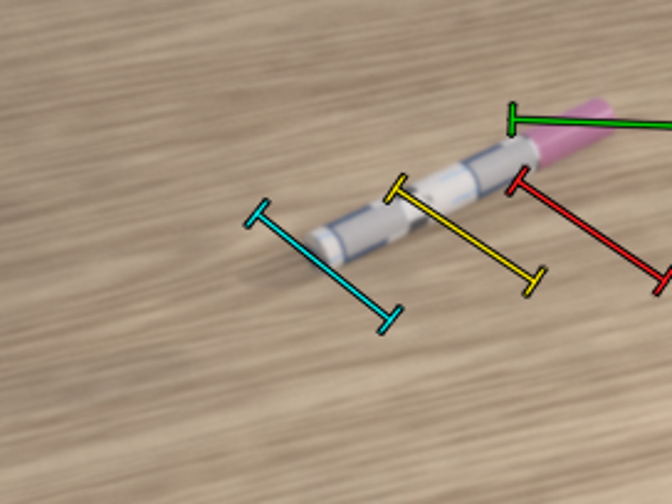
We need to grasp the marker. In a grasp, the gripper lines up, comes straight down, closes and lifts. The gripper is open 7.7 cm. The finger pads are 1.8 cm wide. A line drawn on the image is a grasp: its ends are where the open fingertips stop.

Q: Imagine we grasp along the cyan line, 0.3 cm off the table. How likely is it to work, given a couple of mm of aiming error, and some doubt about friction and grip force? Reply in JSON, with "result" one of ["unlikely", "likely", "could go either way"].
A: {"result": "likely"}
